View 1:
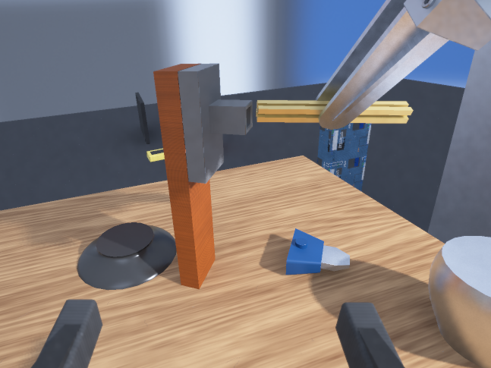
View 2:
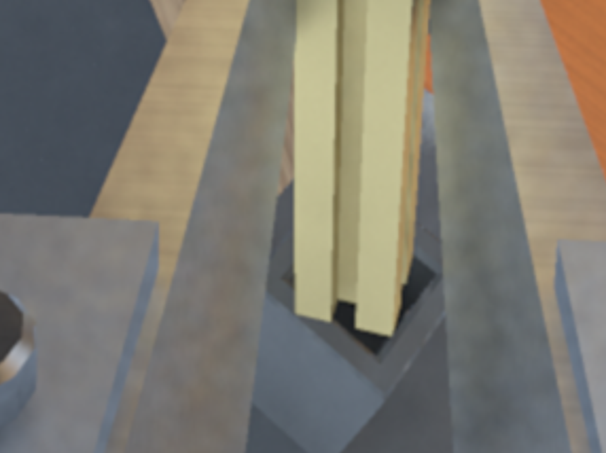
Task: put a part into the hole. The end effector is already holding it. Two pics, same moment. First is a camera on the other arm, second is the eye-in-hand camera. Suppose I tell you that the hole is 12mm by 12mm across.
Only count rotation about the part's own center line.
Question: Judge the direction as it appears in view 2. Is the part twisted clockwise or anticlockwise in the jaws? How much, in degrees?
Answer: 12° clockwise
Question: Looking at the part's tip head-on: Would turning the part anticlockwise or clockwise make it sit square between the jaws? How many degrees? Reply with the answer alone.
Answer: 12° clockwise
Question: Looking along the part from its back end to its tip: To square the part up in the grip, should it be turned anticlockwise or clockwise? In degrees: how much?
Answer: 12° anticlockwise
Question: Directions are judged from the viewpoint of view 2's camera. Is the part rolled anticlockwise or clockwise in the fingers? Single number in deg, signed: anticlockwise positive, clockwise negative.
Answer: -12
